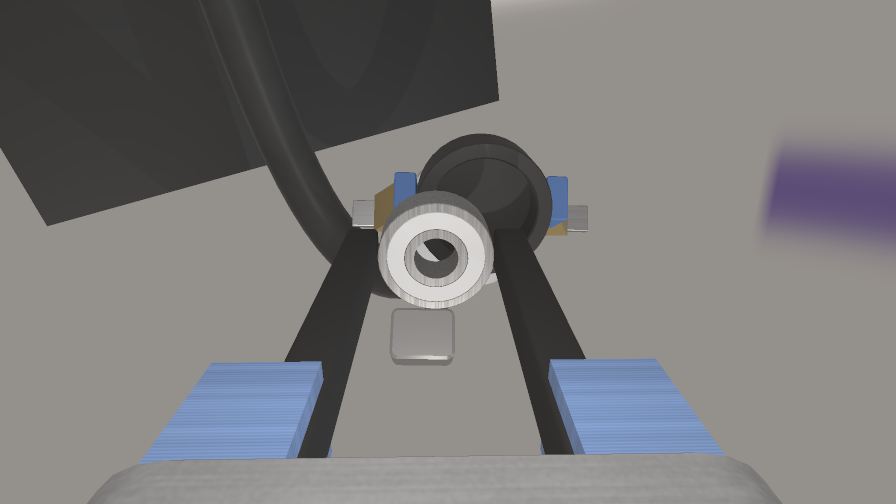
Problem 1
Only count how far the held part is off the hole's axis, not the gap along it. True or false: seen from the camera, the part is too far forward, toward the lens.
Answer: False
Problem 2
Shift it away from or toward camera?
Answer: Toward
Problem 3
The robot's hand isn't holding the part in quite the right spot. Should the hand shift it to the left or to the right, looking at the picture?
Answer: It should shift it to the right.
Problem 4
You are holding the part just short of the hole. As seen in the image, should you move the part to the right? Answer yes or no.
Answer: Yes
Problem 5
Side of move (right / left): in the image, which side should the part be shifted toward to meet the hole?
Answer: Right
